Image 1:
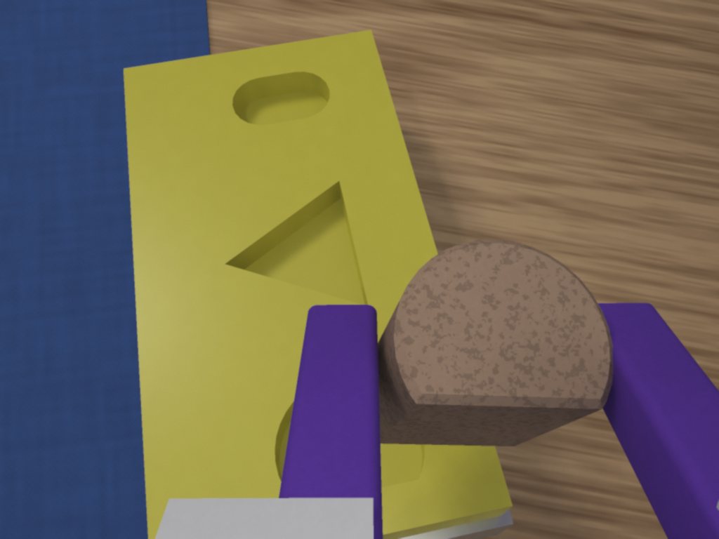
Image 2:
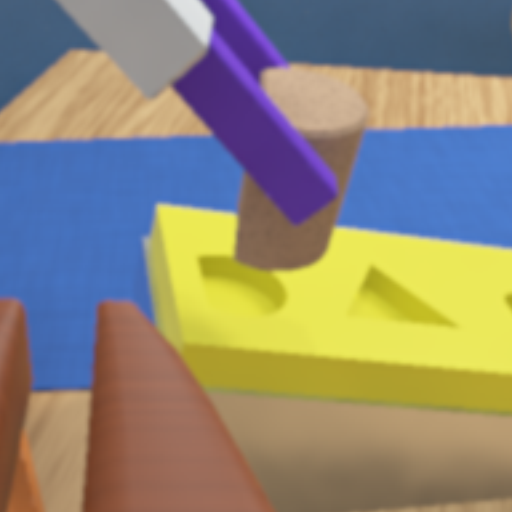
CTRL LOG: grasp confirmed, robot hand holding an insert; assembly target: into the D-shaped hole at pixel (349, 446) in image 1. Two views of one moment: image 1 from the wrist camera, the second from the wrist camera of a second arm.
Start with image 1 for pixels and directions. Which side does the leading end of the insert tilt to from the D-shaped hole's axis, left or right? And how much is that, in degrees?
8° left
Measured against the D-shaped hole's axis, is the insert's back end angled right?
yes
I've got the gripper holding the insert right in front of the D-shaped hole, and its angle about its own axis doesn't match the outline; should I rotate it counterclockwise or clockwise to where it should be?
Rotate it 12° counterclockwise.
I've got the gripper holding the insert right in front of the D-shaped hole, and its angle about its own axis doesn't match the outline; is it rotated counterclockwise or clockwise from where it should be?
It's rotated 12° clockwise from where it should be.
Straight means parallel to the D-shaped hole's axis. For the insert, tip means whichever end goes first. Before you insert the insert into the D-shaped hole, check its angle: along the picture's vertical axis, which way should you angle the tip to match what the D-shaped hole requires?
Down
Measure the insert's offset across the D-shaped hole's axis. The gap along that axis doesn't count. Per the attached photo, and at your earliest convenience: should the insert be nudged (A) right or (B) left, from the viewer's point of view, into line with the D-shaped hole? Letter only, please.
B
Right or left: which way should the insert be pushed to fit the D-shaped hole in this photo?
It should be pushed to the left.
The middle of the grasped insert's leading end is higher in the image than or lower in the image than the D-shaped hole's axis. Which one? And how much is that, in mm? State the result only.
3.1 mm higher
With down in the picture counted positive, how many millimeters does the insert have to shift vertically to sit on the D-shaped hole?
3.1 mm
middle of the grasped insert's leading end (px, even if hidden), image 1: (442, 397)
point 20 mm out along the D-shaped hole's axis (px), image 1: (347, 424)
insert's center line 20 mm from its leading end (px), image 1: (469, 373)
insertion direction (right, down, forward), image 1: [0.01, 0.47, 0.88]
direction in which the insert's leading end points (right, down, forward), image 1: [-0.12, 0.38, 0.92]
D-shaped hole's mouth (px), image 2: (234, 283)
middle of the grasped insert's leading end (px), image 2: (268, 237)
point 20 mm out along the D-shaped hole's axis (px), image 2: (250, 229)
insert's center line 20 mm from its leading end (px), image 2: (283, 173)
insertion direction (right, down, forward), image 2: [-0.19, 0.76, 0.62]
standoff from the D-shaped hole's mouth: 28.6 mm
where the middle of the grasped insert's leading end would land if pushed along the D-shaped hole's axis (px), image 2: (242, 319)
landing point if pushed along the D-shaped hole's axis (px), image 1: (431, 433)
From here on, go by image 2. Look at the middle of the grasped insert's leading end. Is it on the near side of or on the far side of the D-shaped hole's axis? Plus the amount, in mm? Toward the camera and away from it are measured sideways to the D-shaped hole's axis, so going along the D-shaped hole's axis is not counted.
18.7 mm to the near side
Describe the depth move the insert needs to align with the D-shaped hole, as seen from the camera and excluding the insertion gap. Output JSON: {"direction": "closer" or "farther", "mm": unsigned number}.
{"direction": "farther", "mm": 18.7}
